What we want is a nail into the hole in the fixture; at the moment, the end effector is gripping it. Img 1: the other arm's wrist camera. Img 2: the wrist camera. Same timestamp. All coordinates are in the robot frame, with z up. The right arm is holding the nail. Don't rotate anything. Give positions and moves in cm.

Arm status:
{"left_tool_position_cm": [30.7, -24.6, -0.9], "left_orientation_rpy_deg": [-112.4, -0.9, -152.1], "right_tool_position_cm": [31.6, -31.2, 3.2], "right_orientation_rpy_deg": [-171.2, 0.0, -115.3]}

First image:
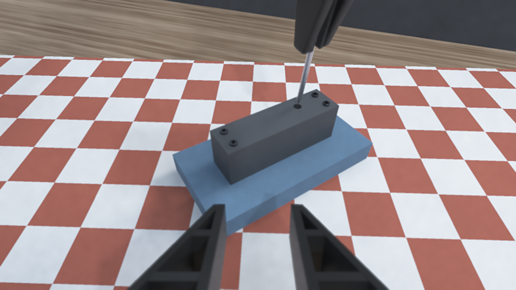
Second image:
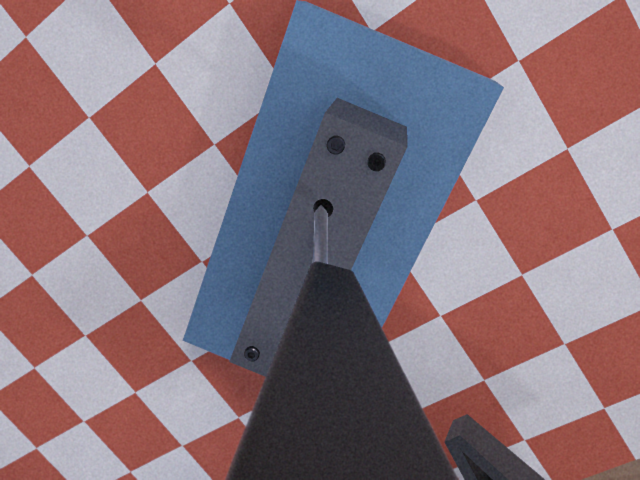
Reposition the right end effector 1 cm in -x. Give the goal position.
[30.6, -31.2, 3.2]
